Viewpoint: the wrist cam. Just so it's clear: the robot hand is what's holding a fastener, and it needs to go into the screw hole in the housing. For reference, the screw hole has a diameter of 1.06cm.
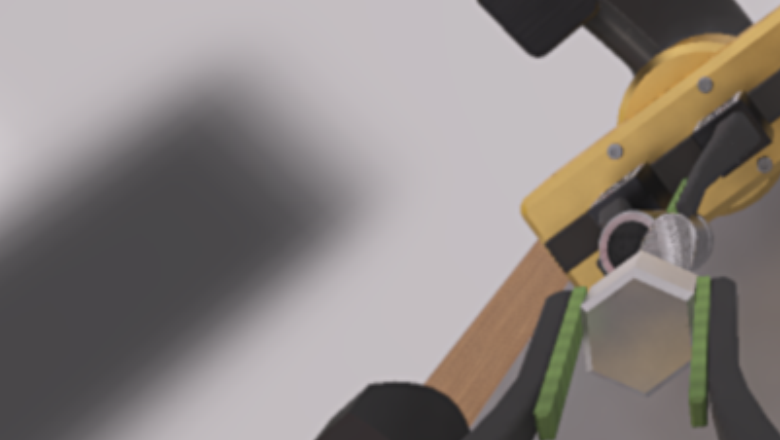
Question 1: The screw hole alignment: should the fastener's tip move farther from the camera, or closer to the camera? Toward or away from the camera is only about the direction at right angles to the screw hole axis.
farther
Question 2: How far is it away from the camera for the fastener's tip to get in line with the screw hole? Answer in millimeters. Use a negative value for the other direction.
9
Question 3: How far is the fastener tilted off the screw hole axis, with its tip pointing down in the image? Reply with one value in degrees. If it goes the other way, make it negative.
-15
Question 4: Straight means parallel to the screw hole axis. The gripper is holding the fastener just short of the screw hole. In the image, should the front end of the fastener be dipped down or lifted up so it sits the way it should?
down
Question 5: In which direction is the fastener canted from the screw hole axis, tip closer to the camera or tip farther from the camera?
farther
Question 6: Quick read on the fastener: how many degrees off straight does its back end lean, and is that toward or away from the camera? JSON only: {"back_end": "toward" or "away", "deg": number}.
{"back_end": "toward", "deg": 13}
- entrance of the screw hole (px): (631, 247)
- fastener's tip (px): (672, 237)
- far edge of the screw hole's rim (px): (606, 250)
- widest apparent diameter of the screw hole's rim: 55 px
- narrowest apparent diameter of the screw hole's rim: 49 px
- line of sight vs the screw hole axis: 23°
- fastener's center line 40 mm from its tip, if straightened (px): (579, 248)
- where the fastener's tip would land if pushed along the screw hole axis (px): (675, 237)
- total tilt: 20°
